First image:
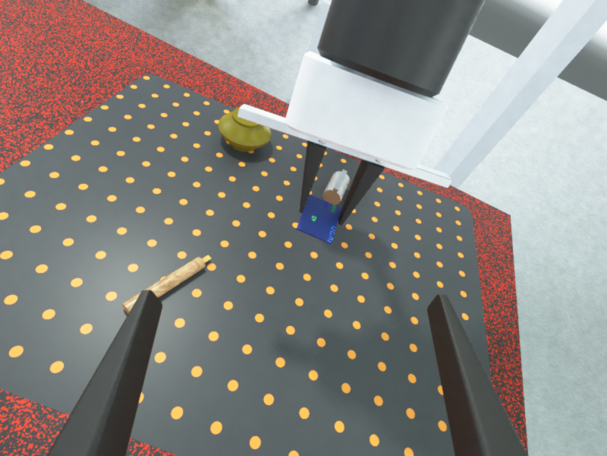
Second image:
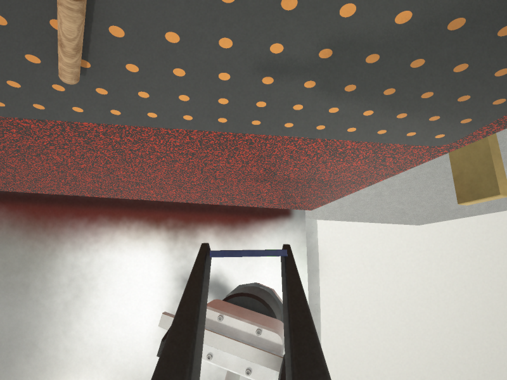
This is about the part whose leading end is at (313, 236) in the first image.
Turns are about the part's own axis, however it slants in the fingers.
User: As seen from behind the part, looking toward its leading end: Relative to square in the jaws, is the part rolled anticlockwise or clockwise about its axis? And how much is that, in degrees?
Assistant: 2° anticlockwise
